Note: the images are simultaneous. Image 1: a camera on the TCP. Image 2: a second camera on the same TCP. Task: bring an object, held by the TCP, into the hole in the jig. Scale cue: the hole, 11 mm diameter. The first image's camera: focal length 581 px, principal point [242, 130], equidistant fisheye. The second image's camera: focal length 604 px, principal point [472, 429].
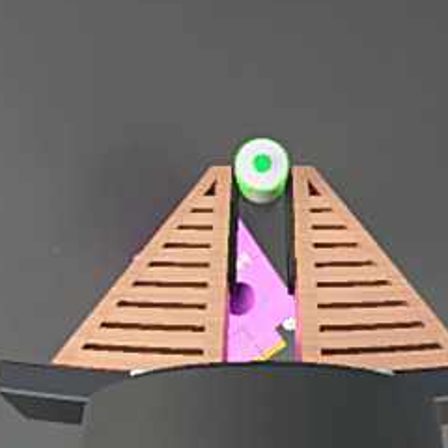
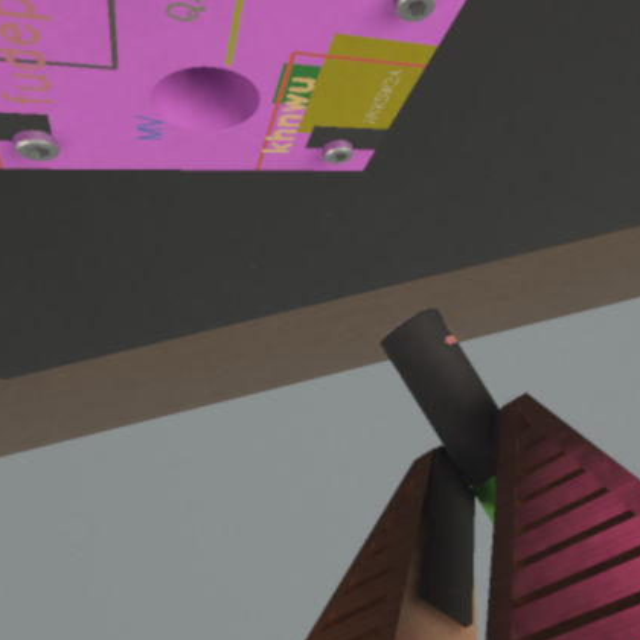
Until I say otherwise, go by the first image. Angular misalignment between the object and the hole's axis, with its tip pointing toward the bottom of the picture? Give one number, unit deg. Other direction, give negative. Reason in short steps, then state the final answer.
Tip at [262, 196]
30 mm back along its center line: [262, 176]
If it were straight, that would be at [296, 202]
The difference has a component of 25.9 px toward the top of the picture
At about 4.64 px/mm, that's 25.9 / 4.64 = 5.6 mm
Its rear end leans asin(5.6 / 30) = 11° that way, so its tip points toward the bottom of the picture
=> 11

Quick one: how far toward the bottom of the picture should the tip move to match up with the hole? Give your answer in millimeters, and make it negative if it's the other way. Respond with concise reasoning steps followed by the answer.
Tip at [262, 196], hole at [238, 298]
Gap along the axis ≈ 22.0 mm
Pushed straight in, it lands at [244, 192]
Its miss has a component of 106.4 px toward the top of the picture
Scale that way ≈ 3.25 px/mm
Offset = 106.4 / 3.25 = 32.7 mm
=> 32.7

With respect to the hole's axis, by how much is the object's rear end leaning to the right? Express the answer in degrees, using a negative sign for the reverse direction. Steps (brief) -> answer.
Tip at [262, 196]
30 mm back along its center line: [262, 176]
If it were straight, that would be at [296, 202]
The difference has a component of 32.3 px to the left
At about 4.47 px/mm, that's 32.3 / 4.47 = 7.2 mm
Its rear end leans asin(7.2 / 30) = 14° that way, so its tip points to the right
=> -14

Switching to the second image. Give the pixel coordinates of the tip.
[407, 325]

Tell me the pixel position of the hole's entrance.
[207, 101]

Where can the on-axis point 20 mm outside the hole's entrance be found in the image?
[252, 280]

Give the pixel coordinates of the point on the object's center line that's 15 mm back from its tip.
[458, 406]

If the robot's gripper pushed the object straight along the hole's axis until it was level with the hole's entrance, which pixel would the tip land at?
[372, 189]

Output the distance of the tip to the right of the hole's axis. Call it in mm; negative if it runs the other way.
17.3

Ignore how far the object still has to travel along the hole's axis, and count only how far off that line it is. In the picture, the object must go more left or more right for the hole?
More left
